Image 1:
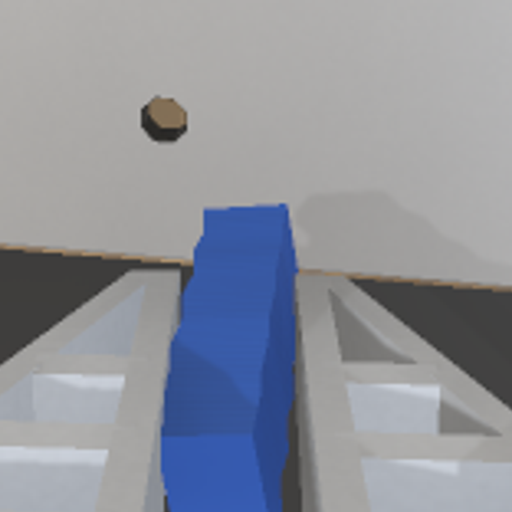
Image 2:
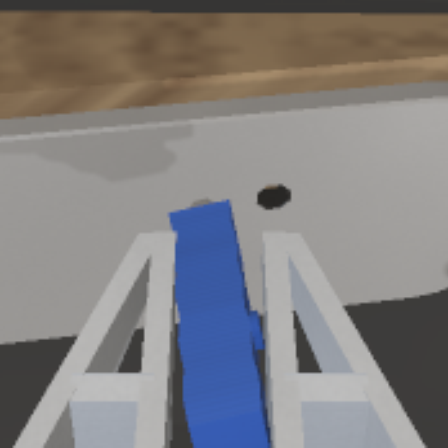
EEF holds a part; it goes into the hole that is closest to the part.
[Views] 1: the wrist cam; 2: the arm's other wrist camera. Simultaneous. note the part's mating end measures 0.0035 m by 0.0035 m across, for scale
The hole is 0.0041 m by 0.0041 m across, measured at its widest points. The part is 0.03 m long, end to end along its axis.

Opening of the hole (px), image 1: (164, 120)
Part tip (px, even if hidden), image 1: (260, 224)
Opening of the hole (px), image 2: (273, 197)
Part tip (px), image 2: (203, 210)
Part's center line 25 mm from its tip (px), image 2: (227, 402)
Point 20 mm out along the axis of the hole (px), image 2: (304, 344)
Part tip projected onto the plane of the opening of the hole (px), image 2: (197, 167)
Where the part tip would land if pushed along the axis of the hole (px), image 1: (267, 193)
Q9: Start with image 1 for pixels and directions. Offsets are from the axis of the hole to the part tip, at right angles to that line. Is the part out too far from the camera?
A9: Yes
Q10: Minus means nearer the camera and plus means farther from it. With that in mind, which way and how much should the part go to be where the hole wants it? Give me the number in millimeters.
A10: -3.1 mm
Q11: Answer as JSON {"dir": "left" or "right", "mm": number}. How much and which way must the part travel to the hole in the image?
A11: {"dir": "left", "mm": 11.3}
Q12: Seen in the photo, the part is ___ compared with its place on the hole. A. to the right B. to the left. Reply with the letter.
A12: A
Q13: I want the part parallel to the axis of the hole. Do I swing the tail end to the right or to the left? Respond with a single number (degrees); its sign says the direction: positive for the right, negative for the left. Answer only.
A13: -3
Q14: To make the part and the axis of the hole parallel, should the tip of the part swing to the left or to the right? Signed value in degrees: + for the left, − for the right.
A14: -3
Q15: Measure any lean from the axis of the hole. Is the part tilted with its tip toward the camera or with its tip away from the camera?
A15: It's tilted 8° with its tip toward the camera.
